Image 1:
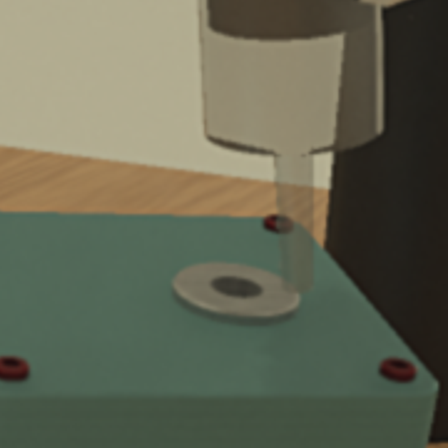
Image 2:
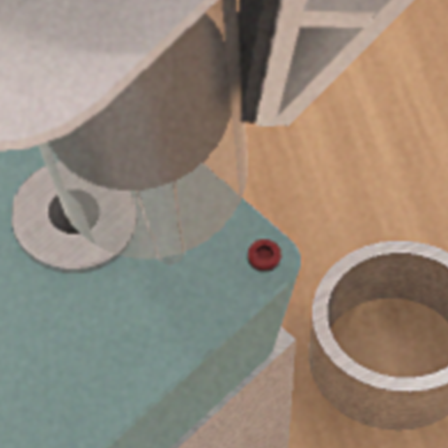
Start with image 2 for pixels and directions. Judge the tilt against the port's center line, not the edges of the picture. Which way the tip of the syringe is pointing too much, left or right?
It points too much to the right.
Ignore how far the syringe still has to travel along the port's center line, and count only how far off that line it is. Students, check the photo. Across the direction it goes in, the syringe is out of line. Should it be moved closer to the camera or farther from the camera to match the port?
Farther
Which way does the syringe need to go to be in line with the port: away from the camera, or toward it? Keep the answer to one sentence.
It needs to go away from the camera.
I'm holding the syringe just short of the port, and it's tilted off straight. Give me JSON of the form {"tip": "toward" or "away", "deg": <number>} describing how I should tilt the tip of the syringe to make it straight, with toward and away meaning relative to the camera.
{"tip": "toward", "deg": 4}
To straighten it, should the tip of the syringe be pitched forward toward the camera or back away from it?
The tip should be pitched forward toward the camera.
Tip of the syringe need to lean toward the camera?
Yes
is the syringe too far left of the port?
no
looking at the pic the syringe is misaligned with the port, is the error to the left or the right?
to the right
